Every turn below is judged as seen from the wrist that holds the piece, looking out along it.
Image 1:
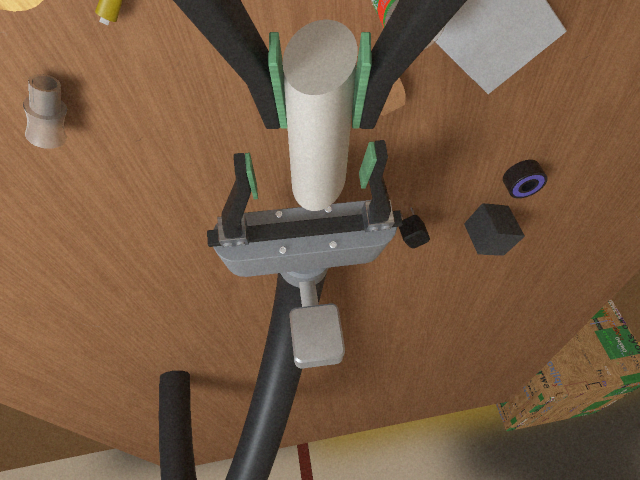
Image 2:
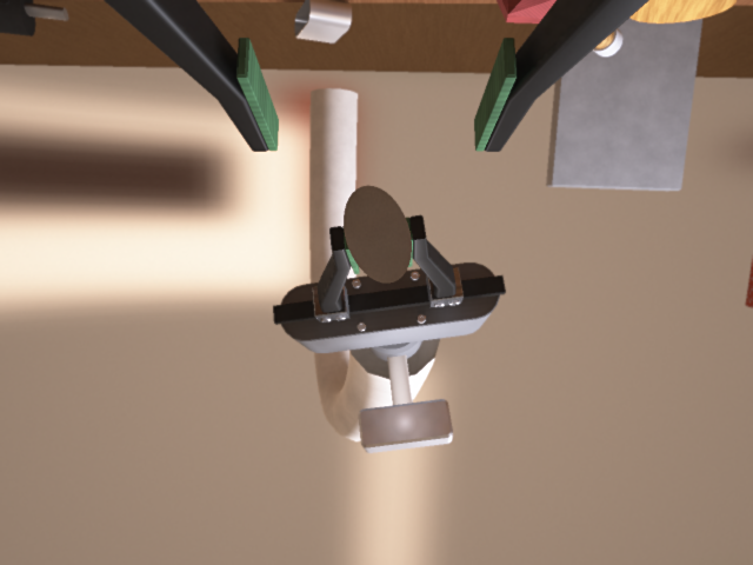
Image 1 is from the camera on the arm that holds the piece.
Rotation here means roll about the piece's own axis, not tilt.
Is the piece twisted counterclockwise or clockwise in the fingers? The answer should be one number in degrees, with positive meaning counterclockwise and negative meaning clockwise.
-11
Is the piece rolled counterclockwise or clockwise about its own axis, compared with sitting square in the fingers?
clockwise
